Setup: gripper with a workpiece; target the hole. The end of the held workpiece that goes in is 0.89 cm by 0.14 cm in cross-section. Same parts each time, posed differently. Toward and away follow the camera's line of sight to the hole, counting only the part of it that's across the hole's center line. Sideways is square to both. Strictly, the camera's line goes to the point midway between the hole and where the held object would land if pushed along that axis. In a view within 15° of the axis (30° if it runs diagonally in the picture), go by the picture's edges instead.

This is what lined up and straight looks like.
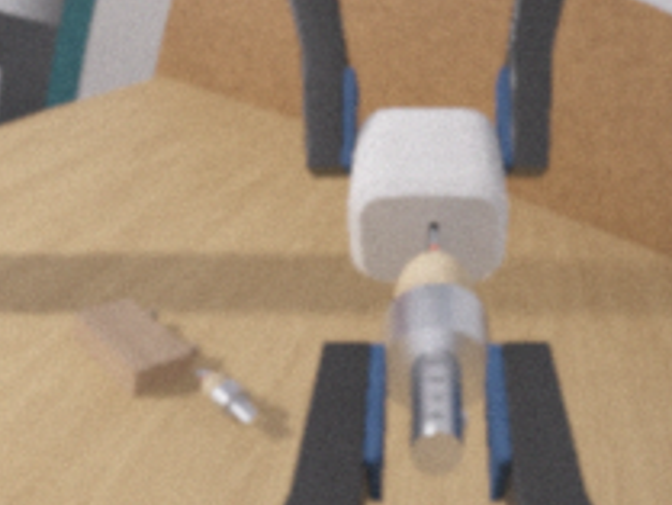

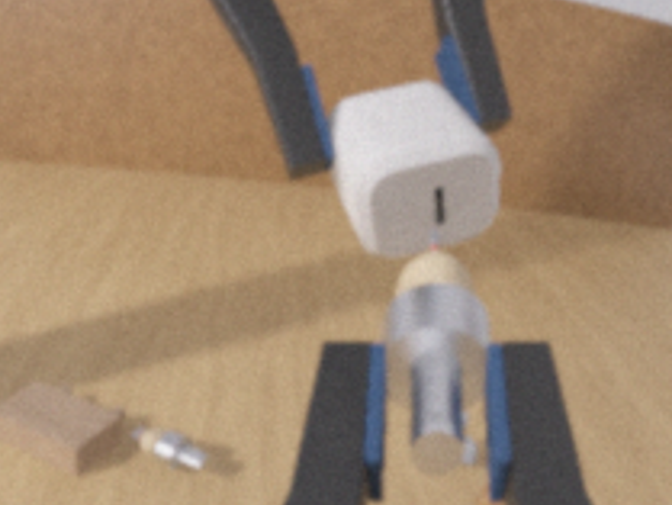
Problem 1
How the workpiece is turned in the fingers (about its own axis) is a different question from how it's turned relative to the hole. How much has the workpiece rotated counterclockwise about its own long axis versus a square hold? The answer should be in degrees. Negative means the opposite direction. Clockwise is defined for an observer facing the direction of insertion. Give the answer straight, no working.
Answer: 0

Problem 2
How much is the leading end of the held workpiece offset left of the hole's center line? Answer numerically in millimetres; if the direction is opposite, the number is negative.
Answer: +5.0
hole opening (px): (439, 206)

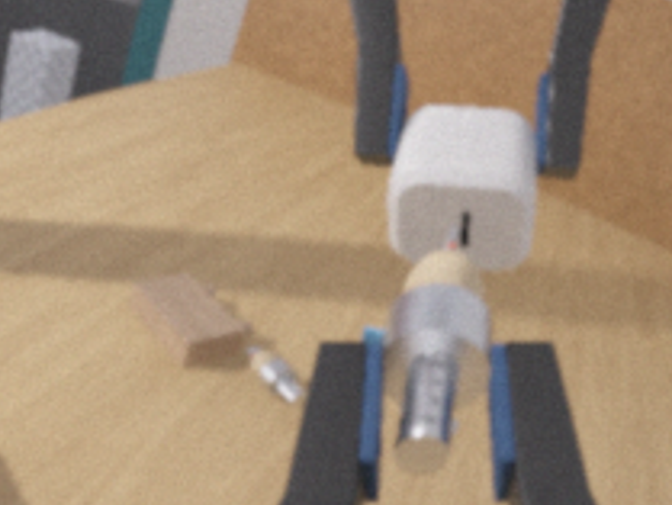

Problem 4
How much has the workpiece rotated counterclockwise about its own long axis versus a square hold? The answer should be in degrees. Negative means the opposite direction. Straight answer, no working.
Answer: -11

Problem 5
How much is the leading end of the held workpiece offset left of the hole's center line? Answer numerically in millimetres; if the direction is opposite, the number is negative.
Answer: +2.6
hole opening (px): (465, 229)

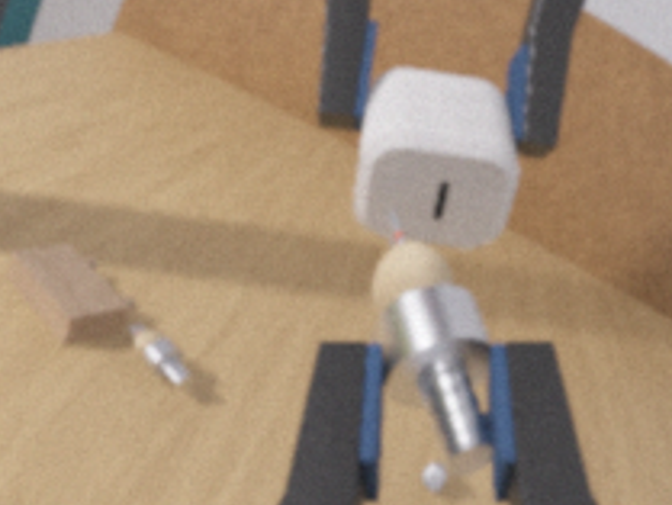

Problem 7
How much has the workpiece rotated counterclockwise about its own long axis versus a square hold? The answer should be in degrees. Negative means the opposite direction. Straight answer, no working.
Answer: -2

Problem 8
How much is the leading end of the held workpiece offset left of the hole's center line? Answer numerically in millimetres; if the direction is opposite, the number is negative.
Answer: +9.0
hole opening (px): (441, 201)

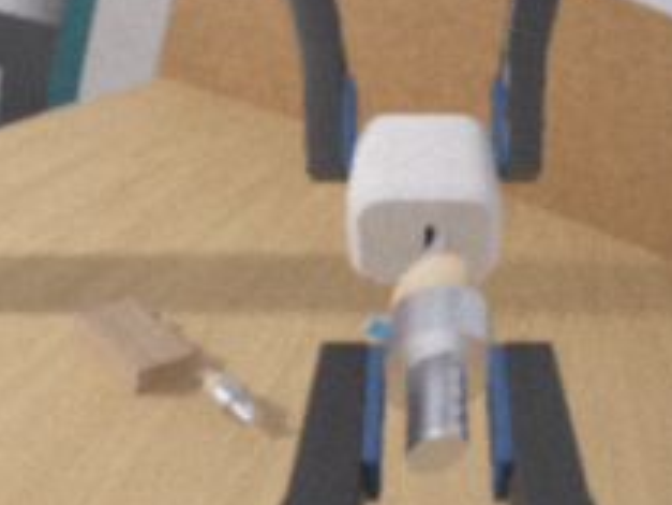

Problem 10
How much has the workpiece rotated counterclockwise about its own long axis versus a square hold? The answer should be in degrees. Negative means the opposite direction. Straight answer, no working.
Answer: -31

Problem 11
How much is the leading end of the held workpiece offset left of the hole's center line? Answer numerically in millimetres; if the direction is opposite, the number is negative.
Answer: -0.7
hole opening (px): (429, 244)
